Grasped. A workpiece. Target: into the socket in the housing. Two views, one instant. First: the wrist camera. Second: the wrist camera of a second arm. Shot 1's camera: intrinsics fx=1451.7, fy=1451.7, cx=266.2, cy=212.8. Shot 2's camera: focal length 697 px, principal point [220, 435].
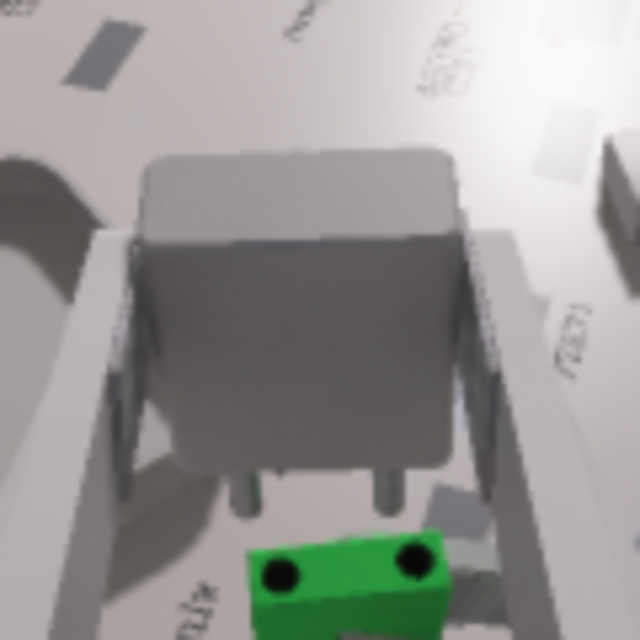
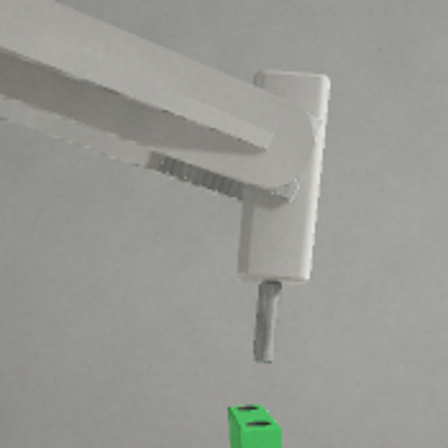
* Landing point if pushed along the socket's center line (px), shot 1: [317, 547]
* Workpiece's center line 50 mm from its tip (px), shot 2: [284, 132]
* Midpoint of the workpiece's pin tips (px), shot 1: [318, 507]
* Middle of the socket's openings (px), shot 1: [348, 568]
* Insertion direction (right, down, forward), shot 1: [0.02, 0.61, 0.79]
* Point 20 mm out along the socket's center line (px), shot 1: [351, 502]
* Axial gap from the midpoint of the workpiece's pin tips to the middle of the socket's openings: 13 mm
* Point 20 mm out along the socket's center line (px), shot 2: [247, 329]
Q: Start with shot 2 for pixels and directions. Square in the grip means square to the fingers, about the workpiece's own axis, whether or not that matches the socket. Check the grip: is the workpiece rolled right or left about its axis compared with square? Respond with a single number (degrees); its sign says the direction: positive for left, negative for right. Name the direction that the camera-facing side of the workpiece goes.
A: 0
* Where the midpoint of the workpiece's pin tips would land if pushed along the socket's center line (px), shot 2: [265, 411]
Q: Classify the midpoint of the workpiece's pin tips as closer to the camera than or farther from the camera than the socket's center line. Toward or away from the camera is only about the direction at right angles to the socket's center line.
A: Farther
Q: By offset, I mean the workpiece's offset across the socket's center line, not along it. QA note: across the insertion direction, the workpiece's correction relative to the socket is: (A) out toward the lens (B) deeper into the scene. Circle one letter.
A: A
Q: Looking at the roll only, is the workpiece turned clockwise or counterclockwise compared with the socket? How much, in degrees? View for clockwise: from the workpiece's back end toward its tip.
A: Clockwise, 7°
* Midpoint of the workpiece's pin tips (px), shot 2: [262, 359]
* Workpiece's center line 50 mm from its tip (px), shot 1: [300, 243]
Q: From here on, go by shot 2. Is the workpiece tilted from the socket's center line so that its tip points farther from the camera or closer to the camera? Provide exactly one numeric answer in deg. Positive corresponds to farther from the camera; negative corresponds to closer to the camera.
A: -3
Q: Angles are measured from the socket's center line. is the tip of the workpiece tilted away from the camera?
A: no
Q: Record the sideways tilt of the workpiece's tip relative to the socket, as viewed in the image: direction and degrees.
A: Left, 8°
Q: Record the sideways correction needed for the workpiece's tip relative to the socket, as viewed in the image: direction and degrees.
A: Right, 8°
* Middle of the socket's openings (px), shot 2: [252, 415]
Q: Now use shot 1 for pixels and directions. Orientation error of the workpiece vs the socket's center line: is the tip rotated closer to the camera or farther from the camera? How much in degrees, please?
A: Closer, 8°
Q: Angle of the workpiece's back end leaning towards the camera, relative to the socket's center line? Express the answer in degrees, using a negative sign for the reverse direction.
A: -8
